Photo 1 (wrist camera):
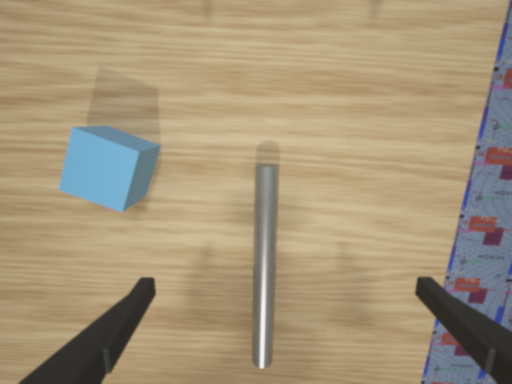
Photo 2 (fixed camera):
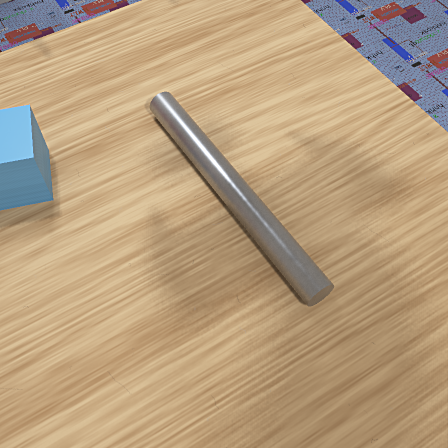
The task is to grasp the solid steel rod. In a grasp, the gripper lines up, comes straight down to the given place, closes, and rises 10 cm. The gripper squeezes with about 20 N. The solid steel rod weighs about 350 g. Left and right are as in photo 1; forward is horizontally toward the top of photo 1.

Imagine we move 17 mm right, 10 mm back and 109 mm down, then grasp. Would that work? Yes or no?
No

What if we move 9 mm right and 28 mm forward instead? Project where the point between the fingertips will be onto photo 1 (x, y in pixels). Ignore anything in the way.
(312, 213)

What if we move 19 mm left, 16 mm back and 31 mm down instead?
(240, 278)

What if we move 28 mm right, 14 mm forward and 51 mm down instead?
(331, 209)

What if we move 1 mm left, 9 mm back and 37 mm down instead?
(276, 260)
